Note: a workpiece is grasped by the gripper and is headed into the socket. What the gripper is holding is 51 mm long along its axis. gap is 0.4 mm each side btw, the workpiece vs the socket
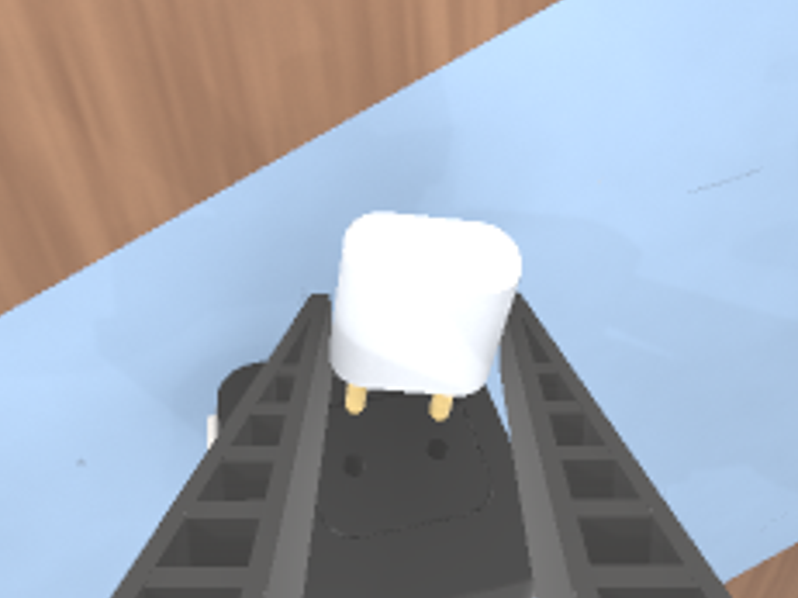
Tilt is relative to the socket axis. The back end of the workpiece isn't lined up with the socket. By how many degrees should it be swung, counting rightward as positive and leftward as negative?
-1.5°
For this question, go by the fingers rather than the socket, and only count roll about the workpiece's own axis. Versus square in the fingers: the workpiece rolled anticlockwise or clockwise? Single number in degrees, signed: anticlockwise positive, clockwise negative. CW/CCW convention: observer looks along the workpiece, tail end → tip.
0.2
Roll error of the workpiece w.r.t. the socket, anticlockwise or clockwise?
clockwise
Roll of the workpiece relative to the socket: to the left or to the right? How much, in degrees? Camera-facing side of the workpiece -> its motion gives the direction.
left, 15.7°
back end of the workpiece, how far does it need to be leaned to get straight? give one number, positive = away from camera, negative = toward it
+3.8°
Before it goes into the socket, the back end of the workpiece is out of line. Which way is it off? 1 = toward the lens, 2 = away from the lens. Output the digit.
1
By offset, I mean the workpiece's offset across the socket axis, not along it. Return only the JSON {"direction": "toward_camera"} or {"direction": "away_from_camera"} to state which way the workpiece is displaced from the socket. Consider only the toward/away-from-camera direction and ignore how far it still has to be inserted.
{"direction": "away_from_camera"}
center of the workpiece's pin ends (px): x=396, y=409
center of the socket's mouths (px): x=396, y=456
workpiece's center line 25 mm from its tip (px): x=413, y=337
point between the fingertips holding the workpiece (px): x=415, y=330
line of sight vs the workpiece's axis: 33.9°
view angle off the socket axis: 34.8°
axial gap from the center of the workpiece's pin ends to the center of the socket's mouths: 4.0 mm
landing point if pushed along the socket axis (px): x=394, y=420
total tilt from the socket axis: 4.1°
